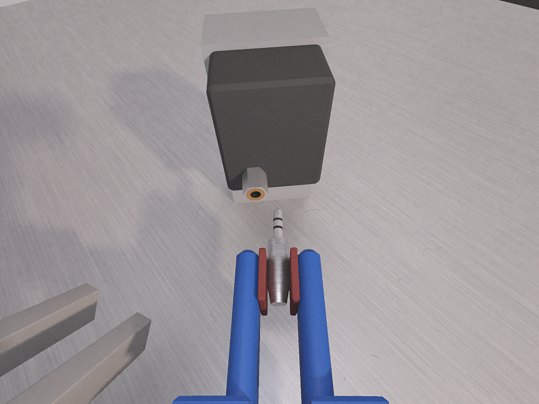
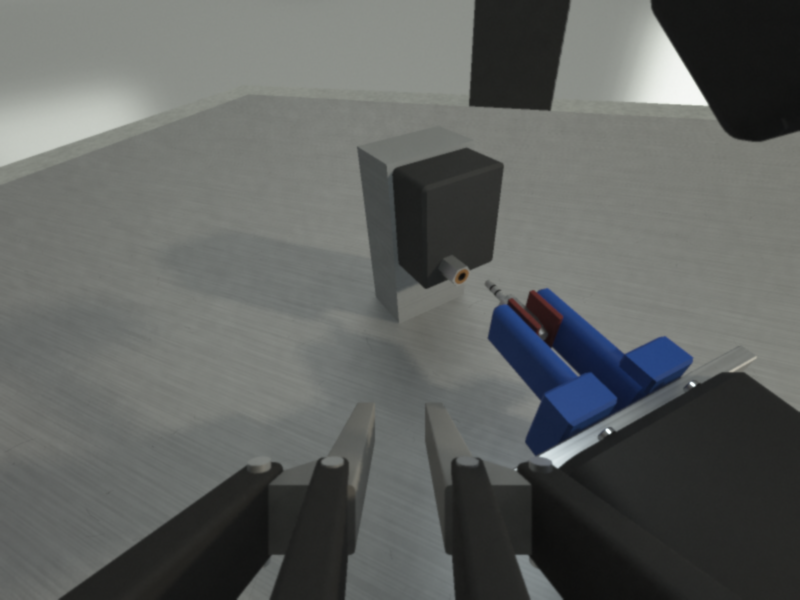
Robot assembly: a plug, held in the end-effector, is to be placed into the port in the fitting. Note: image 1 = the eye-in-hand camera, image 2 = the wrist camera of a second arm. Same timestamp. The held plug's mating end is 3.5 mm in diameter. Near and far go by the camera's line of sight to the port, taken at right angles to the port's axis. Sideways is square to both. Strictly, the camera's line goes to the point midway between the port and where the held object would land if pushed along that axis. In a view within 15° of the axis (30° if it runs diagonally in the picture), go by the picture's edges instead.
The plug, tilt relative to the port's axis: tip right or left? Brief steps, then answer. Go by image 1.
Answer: Tip at [277, 210]
30 mm back along its center line: [278, 286]
If it were straight, that would be at [286, 283]
The difference has a component of 8.4 px left
At about 3.02 px/mm, that's 8.4 / 3.02 = 2.8 mm
Its tail end leans asin(2.8 / 30) = 5° that way, so its tip points right
=> right
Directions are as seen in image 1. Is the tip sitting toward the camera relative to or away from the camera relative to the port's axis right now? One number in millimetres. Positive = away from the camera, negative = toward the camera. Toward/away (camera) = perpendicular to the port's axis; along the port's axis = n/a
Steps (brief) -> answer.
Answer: Image 1: tip at [277, 210], port at [255, 194]
Image 2: tip at [487, 282], port at [461, 276]
Let g be the gap along the axis, d the offset away from image 1's camera, and s the offset to the right in image 1
s ≈ 8.1 mm
In image 1 it looks 6.9 mm out along the axis: 0.77 g + 0.64 d - 0.03 s = 6.9
In image 2 it looks -5.0 mm across the axis (down is positive): 0.63 d - 0.78 s = -5.0
Solving: g = 7.5 mm, d = 2.1 mm
=> 2.1
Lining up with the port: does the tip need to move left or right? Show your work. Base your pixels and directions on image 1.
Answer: Tip at [277, 210], port at [255, 194]
Gap along the axis ≈ 7.5 mm
Pushed straight in, it lands at [275, 195]
Its miss has a component of 19.9 px right
Scale that way ≈ 2.46 px/mm
Offset = 19.9 / 2.46 = 8.1 mm
=> left
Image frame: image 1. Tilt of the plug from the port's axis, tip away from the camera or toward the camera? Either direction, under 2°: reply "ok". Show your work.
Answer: Tip at [277, 210]
30 mm back along its center line: [278, 286]
If it were straight, that would be at [286, 283]
The difference has a component of 2.0 px away from the camera
At about 1.14 px/mm, that's 2.0 / 1.14 = 1.8 mm
Its tail end leans asin(1.8 / 30) = 3° that way, so its tip points toward the camera
=> toward
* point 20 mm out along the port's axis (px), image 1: [258, 237]
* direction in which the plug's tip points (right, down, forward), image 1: [0.00, -0.83, 0.56]
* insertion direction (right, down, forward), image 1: [-0.09, -0.79, 0.60]
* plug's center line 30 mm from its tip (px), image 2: [532, 327]
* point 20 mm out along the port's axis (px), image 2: [492, 301]
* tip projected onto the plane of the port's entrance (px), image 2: [476, 273]
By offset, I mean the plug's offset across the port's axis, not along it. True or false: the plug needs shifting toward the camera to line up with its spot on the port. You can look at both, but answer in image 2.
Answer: True
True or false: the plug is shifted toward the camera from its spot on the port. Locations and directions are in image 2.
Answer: False
